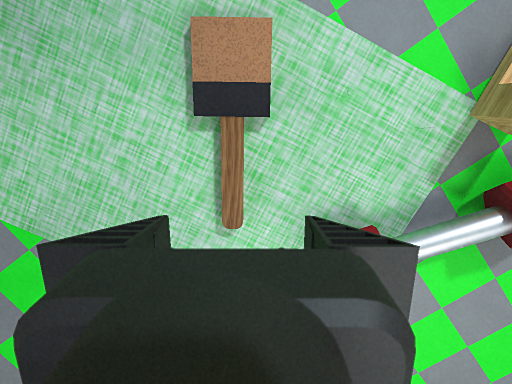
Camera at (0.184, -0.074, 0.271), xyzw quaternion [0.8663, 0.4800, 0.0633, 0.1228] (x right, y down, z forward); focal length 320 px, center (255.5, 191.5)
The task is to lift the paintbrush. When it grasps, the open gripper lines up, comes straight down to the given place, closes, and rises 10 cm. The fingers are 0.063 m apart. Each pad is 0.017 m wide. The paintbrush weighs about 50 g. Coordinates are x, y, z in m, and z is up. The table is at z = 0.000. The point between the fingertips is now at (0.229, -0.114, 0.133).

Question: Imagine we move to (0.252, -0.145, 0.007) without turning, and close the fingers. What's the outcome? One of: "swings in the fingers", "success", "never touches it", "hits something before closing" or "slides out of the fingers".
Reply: success

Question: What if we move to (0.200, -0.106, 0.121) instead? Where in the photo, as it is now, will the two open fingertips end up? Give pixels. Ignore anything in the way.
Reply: (153, 166) and (284, 166)

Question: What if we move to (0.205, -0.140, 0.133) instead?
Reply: (94, 218) and (229, 218)

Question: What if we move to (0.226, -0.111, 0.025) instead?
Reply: (207, 173) and (286, 174)

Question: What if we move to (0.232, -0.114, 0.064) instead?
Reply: (199, 195) and (292, 195)

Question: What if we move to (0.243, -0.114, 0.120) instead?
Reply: (191, 243) and (314, 243)

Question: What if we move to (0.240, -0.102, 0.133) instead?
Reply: (204, 237) and (338, 238)

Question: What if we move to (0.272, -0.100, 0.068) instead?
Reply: (248, 234) and (340, 234)
